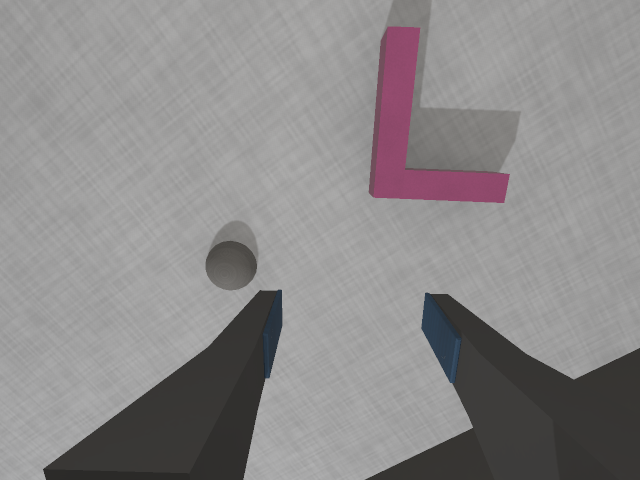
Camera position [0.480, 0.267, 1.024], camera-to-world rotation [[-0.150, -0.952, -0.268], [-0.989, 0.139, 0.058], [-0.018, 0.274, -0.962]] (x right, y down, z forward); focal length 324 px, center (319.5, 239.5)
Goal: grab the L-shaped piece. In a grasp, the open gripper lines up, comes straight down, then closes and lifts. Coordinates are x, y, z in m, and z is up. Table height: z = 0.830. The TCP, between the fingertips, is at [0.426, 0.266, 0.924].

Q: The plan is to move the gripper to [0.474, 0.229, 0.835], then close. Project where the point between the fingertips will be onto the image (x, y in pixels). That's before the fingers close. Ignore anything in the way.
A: [394, 148]

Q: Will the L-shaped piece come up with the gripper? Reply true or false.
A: true
